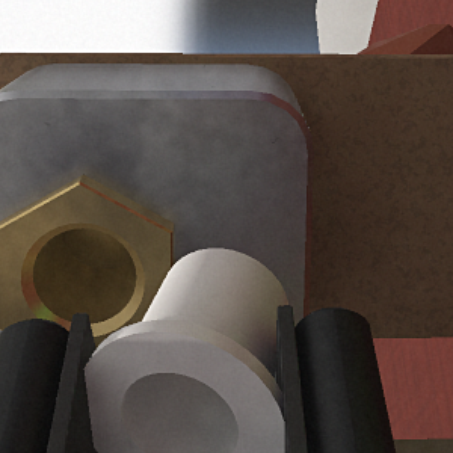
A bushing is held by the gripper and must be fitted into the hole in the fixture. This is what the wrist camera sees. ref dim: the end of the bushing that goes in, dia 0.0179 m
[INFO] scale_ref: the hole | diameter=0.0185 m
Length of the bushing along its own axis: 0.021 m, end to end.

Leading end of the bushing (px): (225, 304)
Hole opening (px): (82, 281)
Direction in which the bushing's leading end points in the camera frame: [0.22, -0.33, 0.92]
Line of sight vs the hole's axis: 29 degrees
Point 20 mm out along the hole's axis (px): (56, 343)
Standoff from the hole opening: 27.7 mm
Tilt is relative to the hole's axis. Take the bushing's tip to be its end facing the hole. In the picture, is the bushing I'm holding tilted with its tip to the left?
No
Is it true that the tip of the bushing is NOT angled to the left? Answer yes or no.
yes
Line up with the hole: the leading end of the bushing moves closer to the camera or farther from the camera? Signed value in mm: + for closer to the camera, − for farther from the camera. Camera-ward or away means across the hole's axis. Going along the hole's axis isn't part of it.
-15.8
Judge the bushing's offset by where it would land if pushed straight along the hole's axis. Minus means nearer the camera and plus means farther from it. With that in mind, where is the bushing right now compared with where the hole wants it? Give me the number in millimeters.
-15.8 mm
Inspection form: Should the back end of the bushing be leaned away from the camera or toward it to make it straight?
The back end should be leaned 12° toward the camera.
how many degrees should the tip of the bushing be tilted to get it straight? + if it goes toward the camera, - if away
-12°
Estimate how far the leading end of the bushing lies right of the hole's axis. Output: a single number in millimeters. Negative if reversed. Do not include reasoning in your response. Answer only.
+22.2
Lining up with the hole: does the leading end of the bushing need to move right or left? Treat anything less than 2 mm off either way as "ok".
Left
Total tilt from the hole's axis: 16 degrees
